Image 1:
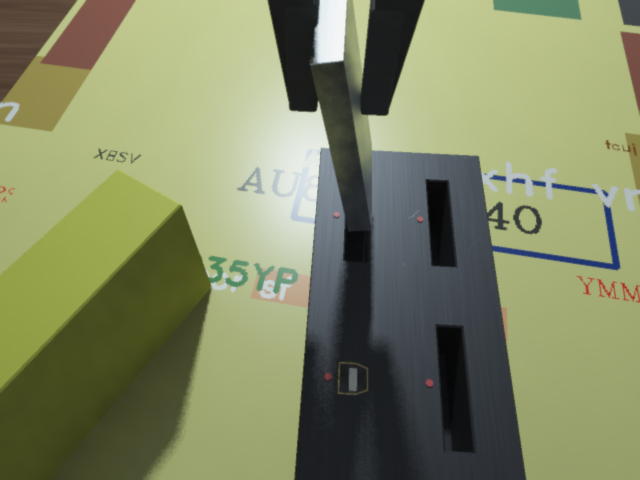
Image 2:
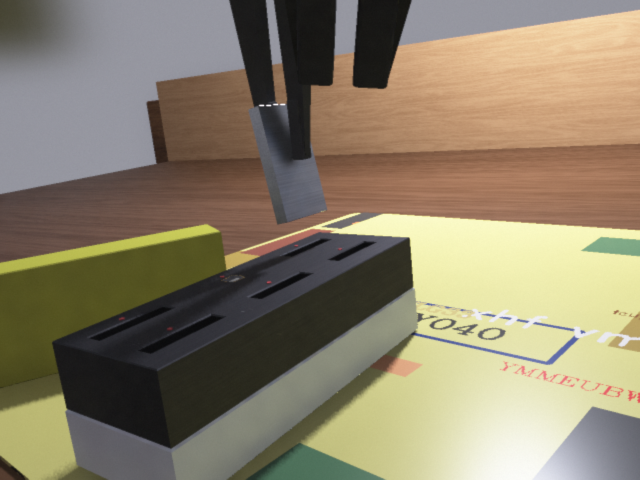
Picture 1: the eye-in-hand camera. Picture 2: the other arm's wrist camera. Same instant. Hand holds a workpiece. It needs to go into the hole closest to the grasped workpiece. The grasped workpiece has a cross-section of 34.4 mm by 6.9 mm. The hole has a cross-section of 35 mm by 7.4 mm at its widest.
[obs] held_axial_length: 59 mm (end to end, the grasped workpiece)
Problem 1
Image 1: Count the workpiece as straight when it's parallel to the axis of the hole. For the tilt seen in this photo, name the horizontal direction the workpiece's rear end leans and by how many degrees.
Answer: Left, 11°
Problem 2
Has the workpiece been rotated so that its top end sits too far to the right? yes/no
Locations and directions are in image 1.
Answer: no
